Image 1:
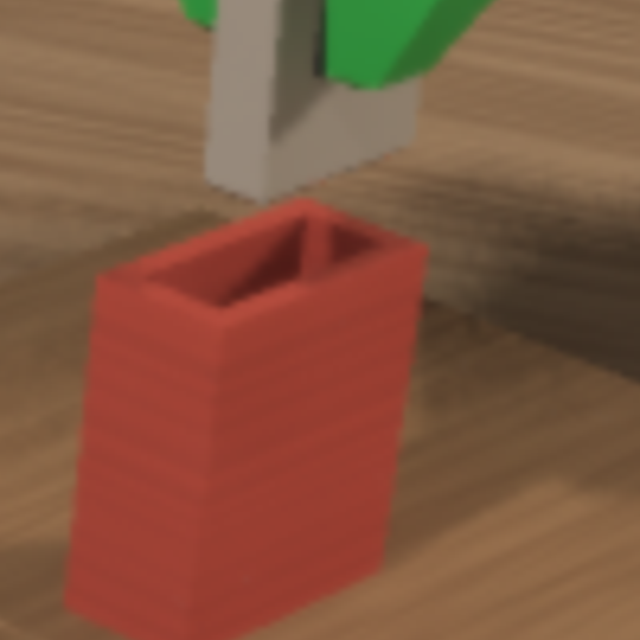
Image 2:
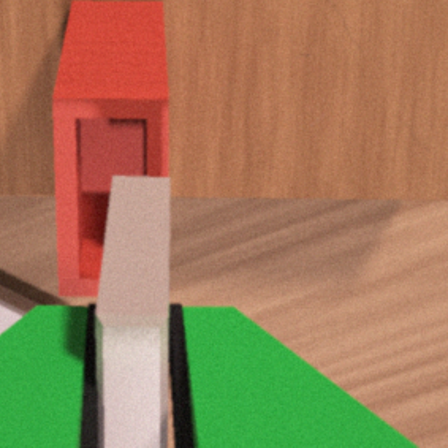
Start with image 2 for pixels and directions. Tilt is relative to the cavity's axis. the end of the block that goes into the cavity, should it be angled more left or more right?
left
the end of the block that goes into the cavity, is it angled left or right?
right
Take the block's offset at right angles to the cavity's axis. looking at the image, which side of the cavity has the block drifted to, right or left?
right
